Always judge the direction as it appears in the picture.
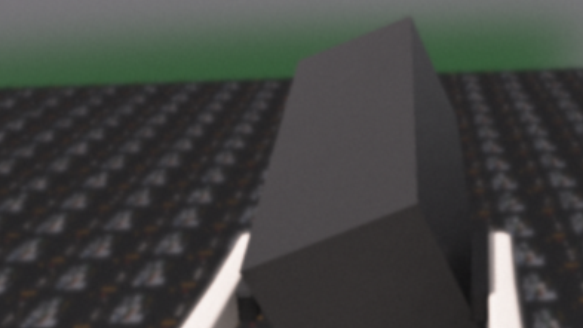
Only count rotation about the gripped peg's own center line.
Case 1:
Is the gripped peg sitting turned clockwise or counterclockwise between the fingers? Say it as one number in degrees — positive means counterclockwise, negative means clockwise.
21
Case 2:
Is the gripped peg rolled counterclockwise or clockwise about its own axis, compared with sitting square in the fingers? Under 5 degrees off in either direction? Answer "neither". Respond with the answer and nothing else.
counterclockwise
